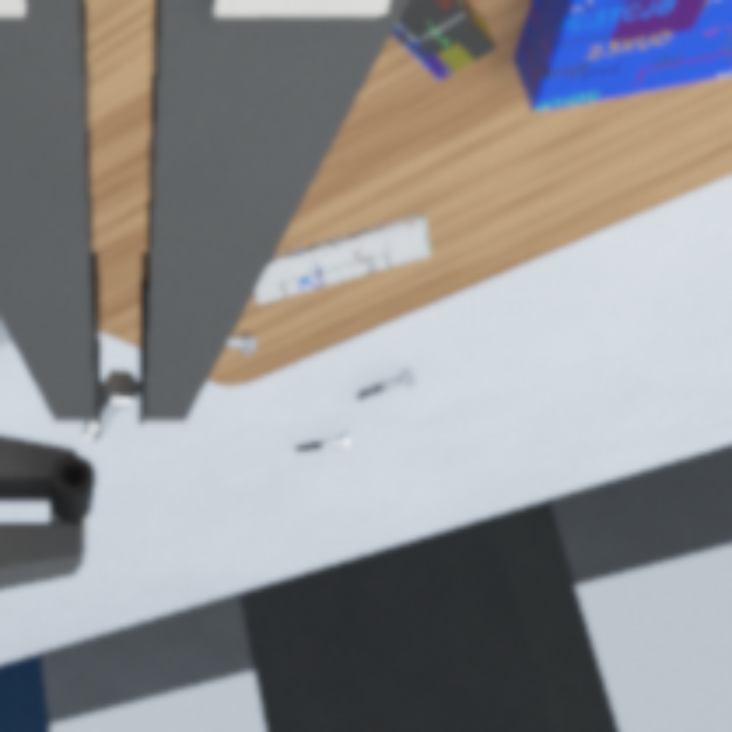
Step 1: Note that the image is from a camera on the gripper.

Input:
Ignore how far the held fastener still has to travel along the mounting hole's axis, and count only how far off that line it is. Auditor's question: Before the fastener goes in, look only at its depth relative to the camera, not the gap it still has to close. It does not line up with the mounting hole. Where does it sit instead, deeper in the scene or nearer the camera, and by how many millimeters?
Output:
Nearer the camera, 2 mm
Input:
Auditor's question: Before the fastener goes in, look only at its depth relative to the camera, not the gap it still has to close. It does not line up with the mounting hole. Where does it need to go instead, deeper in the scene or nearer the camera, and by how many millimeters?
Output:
Deeper in the scene, 2 mm
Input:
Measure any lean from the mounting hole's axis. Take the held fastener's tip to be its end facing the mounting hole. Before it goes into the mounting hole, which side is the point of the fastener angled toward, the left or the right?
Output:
It's angled toward the left.
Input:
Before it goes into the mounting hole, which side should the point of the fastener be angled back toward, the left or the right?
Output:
It should be angled back toward the right.
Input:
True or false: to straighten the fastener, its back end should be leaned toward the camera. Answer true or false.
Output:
false
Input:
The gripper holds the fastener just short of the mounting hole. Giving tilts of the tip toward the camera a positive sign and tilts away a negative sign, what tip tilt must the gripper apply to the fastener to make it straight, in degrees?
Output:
+4°
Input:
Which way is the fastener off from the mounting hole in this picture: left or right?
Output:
right
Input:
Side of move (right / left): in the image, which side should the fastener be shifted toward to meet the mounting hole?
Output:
Left
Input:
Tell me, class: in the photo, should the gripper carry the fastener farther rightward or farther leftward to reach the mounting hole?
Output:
It should carry it farther leftward.
